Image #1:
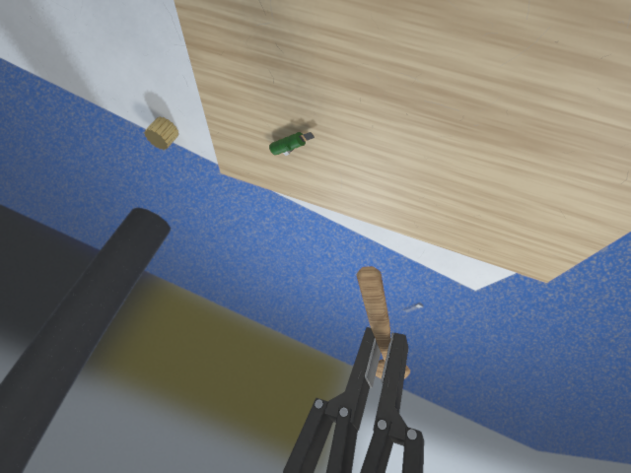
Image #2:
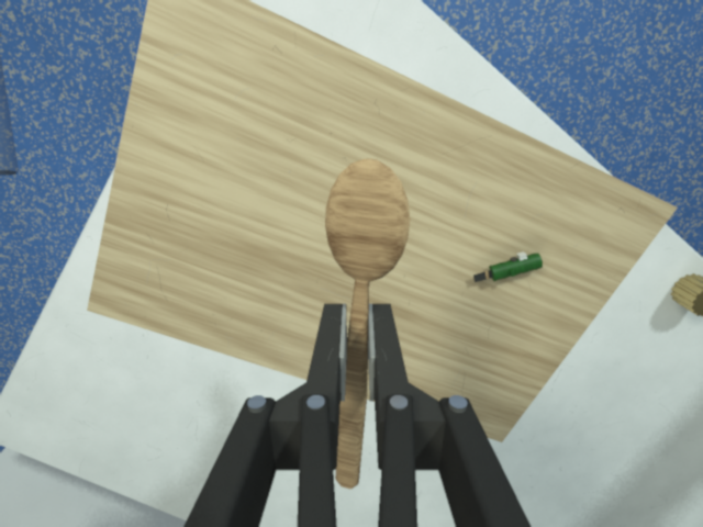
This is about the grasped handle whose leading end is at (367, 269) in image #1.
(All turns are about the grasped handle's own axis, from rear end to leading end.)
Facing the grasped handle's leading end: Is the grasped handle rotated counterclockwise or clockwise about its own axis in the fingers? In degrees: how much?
Counterclockwise, 14°
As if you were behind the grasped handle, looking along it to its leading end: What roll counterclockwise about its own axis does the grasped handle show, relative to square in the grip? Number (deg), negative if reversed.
-14
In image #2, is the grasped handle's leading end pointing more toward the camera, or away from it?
Away
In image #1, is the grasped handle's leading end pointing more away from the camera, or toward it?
Toward
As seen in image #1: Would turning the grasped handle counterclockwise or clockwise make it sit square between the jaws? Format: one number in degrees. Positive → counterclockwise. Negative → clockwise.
-14
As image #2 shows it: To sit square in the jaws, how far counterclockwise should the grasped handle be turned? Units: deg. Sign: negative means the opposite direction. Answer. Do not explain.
14
